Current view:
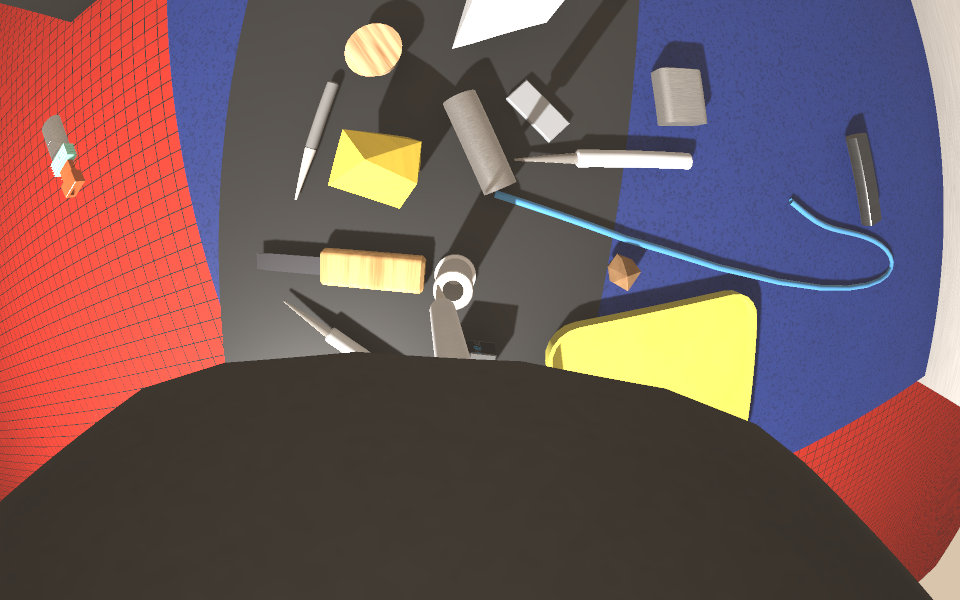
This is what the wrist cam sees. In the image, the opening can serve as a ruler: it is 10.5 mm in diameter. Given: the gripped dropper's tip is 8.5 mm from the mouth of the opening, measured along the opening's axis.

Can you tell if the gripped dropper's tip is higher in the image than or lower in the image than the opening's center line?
Higher
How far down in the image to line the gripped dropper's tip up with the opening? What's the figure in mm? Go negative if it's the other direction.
4.6
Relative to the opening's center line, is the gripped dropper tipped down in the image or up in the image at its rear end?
Down
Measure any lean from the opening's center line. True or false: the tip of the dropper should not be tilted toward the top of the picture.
True
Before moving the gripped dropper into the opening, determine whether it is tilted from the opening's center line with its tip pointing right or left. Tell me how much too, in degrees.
7 deg left
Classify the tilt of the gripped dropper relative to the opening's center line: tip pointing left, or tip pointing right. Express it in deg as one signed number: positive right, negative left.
-7
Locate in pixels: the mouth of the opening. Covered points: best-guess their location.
(452, 290)
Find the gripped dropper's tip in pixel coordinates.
(437, 286)
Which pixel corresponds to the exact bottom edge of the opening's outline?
(453, 301)
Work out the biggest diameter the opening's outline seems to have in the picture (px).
21
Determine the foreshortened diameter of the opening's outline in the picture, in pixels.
21
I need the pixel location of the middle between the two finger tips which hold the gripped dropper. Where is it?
(460, 380)
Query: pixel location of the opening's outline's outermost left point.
(442, 290)
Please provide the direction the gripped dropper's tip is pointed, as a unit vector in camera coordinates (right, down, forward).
[-0.15, -0.29, 0.94]
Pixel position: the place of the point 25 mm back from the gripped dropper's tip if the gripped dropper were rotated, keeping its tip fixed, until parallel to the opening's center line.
(433, 300)
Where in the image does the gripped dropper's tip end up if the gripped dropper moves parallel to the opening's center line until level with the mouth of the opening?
(439, 281)
